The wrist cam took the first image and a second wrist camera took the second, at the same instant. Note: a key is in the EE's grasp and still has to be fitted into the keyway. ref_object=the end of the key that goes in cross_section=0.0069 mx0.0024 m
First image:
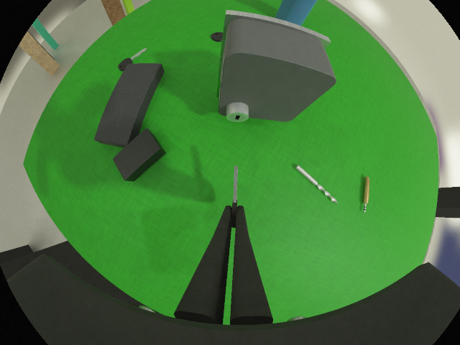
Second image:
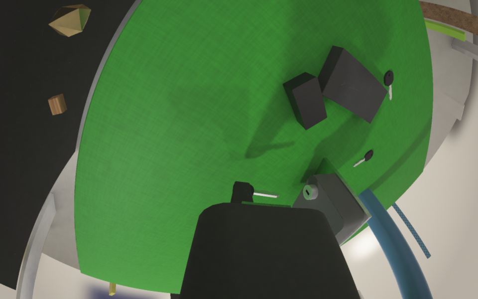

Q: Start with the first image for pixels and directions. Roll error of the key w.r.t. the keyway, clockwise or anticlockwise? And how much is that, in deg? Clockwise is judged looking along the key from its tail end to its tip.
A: Hard to tell from this view: probably between 1° anticlockwise and 49° anticlockwise. A closer look or another angle would help.
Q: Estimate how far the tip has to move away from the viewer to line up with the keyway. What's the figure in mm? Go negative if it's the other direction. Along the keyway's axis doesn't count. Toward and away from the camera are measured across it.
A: 0.1
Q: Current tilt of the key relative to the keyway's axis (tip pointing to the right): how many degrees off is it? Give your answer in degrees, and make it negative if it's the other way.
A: 2
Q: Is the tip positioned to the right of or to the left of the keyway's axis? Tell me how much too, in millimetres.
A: left, 0.7 mm
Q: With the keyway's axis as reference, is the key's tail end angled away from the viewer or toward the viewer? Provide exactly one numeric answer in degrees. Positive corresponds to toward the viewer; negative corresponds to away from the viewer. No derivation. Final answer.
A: -16
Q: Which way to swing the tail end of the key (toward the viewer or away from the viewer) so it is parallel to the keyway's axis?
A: toward
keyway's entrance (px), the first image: (237, 117)
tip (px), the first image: (236, 165)
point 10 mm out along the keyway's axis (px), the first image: (237, 129)
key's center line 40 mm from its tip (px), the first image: (234, 216)
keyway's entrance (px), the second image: (307, 192)
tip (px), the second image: (278, 195)
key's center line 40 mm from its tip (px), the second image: (241, 189)
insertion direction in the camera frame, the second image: [0.96, 0.02, 0.28]
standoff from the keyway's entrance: 38.1 mm
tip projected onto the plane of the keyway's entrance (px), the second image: (307, 192)
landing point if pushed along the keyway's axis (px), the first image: (236, 117)
